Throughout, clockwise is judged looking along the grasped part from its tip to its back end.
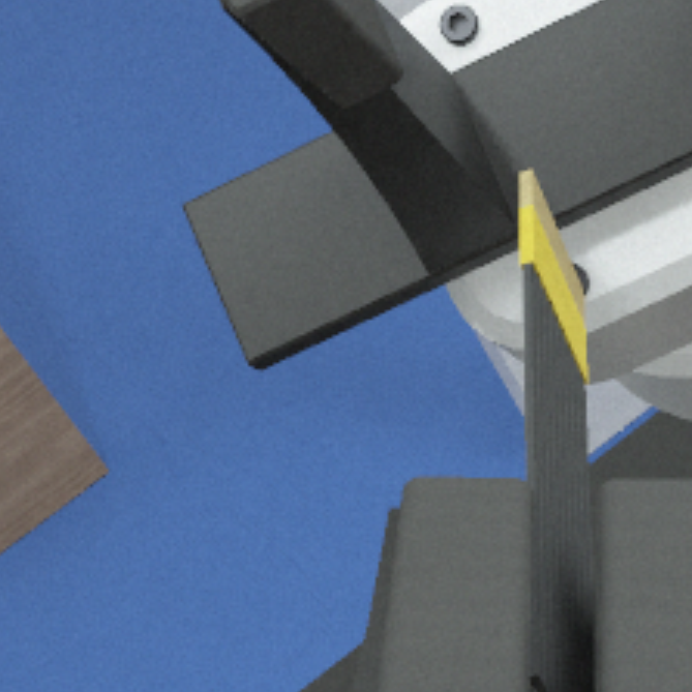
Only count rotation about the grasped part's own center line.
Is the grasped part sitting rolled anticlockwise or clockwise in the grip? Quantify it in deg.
clockwise, 20°
